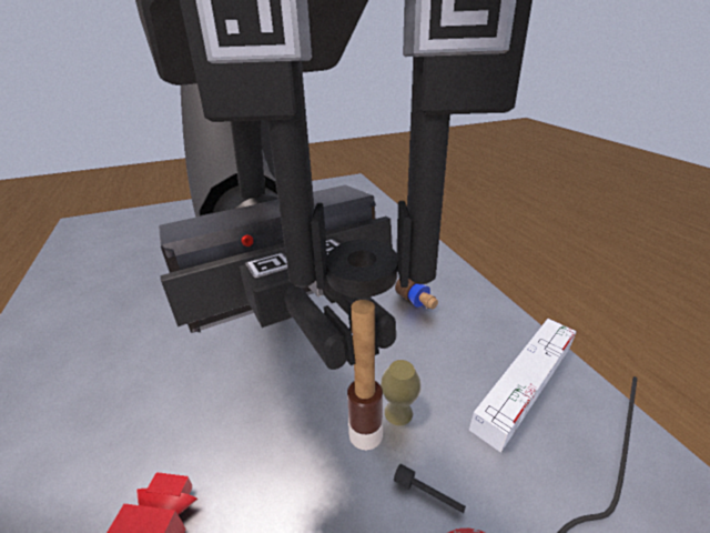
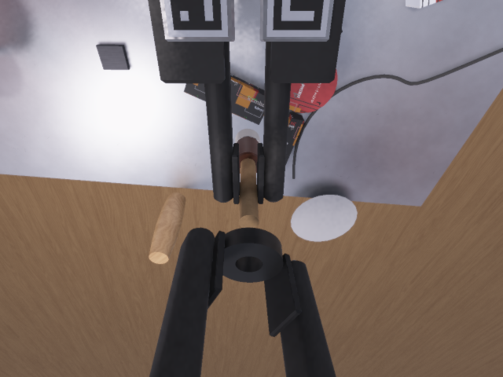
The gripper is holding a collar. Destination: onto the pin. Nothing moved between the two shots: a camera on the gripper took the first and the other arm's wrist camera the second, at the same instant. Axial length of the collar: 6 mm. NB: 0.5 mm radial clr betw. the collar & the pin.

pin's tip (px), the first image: (362, 306)
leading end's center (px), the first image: (362, 275)
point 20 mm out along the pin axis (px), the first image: (361, 247)
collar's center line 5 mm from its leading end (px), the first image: (361, 260)
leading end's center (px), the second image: (249, 248)
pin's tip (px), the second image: (248, 222)
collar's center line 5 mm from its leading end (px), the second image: (249, 262)
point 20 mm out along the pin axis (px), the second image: (249, 273)
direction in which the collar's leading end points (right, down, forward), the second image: [0.01, -0.65, 0.76]
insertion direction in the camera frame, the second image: [-0.02, -0.60, 0.80]
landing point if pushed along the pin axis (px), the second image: (248, 222)
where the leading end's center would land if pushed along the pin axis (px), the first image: (363, 306)

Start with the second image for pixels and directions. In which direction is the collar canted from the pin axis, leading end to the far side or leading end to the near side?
near side

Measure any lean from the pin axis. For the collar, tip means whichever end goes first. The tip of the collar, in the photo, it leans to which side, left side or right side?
right
